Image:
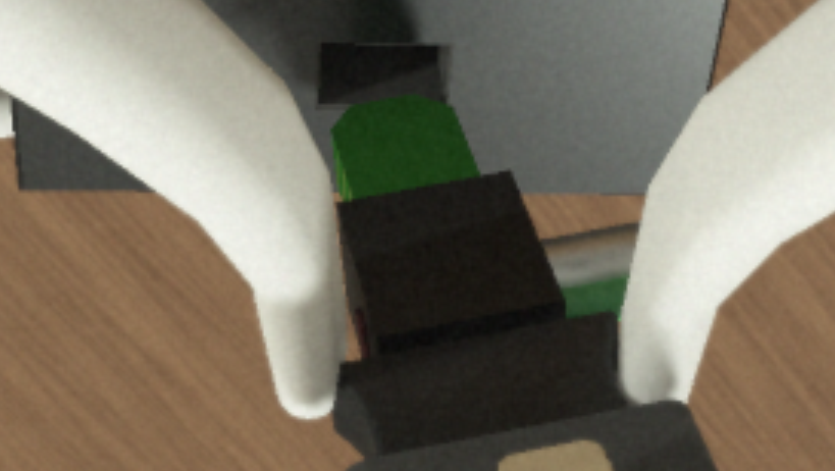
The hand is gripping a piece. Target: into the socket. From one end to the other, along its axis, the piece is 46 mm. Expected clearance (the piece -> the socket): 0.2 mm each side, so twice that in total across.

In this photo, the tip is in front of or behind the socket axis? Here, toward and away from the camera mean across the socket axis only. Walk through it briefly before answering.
Tip at (383, 114), socket at (383, 77)
Gap along the axis ≈ 1.8 mm
Pushed straight in, it lands at (381, 96)
Its miss has a component of 19.1 px away from the viewer
Scale that way ≈ 13.11 px/mm
Offset = 19.1 / 13.11 = 1.5 mm
Answer: Behind
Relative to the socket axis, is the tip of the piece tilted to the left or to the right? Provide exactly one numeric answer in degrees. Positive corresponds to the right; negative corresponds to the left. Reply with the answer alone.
-9
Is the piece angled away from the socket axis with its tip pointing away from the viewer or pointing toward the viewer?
Away
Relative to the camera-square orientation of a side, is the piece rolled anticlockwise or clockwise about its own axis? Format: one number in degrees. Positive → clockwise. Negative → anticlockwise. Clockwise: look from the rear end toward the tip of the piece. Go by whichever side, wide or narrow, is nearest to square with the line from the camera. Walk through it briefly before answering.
Across its tip, its midline runs from (351, 120) to (415, 109)
Square to the camera, that would run from (352, 125) to (414, 103)
So it's rolled about 11° clockwise
Answer: 11
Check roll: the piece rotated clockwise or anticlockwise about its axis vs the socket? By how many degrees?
7° anticlockwise
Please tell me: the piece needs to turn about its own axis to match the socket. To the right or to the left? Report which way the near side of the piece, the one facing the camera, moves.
Right
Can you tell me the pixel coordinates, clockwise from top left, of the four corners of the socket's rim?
(320, 45), (450, 46), (444, 107), (318, 106)
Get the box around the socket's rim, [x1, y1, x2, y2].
[318, 45, 450, 107]
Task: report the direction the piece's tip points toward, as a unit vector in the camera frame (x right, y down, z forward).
[-0.19, -0.64, 0.75]
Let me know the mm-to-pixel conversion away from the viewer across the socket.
13.2
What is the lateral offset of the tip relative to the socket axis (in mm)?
1.5
